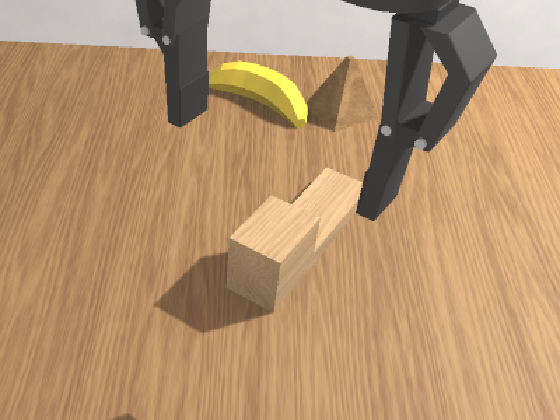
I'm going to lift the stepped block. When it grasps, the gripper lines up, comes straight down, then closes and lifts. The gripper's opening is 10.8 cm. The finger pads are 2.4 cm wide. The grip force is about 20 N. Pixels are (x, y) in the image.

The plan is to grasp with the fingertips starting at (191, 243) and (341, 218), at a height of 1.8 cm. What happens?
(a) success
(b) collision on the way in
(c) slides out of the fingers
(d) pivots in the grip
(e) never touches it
c
